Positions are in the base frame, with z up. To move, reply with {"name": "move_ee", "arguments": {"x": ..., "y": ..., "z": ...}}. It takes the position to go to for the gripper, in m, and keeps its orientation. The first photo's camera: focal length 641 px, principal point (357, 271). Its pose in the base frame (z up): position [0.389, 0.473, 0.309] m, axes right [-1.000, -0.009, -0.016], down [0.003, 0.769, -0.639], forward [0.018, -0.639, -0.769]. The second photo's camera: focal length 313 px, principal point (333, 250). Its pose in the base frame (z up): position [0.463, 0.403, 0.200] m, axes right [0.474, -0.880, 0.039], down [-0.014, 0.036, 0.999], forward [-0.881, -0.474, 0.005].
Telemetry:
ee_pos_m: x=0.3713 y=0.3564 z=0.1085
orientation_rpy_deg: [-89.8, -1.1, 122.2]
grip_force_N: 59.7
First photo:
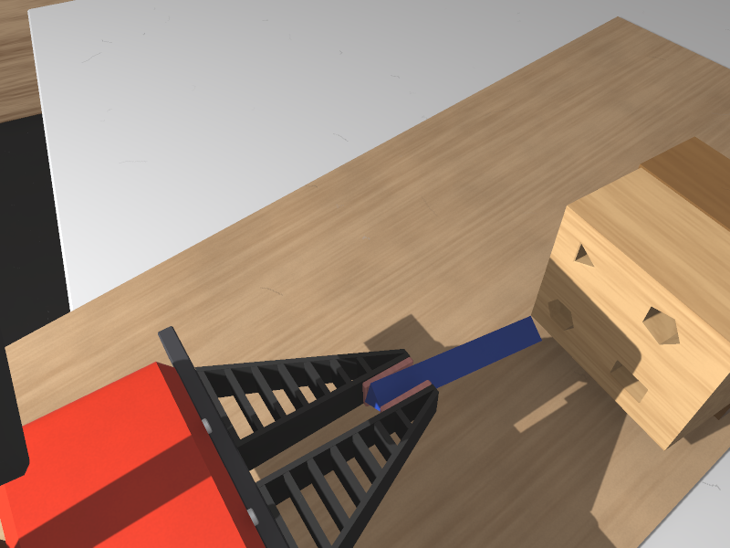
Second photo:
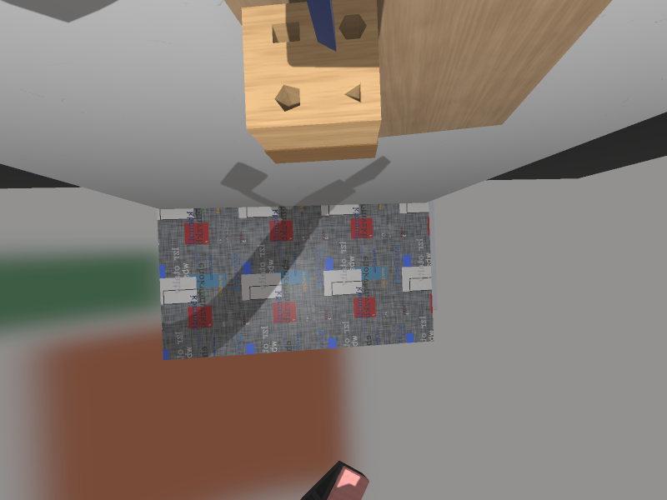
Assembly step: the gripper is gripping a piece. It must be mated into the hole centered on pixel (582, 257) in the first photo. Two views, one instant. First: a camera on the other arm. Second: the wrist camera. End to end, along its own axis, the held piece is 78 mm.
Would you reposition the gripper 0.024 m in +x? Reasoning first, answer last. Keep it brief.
Now at x=0.3713 y=0.3564 z=0.1085
Move by x=0.0240 y=0.0000 z=0.0000
x: 0.3713 + 0.0240 = 0.3953
y: 0.3564 + 0.0000 = 0.3564
z: 0.1085 + 0.0000 = 0.1085
Final answer: {"name": "move_ee", "arguments": {"x": 0.3953, "y": 0.3564, "z": 0.1085}}
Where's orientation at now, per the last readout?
[-89.8, -1.1, 122.2]
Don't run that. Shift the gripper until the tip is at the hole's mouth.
{"name": "move_ee", "arguments": {"x": 0.3465, "y": 0.3259, "z": 0.1177}}
